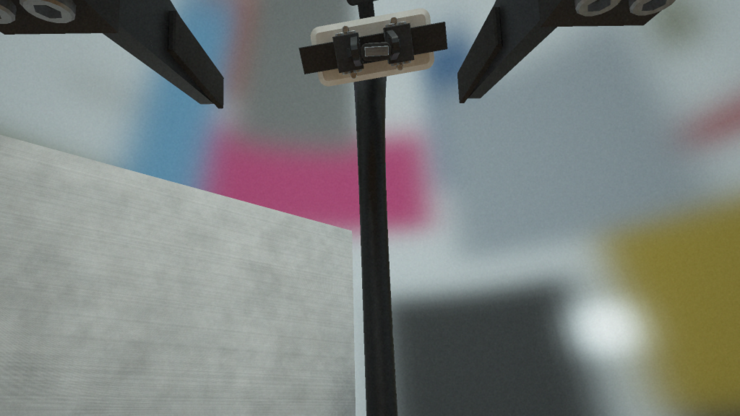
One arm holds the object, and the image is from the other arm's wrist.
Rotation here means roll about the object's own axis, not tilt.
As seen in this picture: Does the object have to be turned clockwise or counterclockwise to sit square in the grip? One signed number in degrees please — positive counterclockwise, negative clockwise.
6
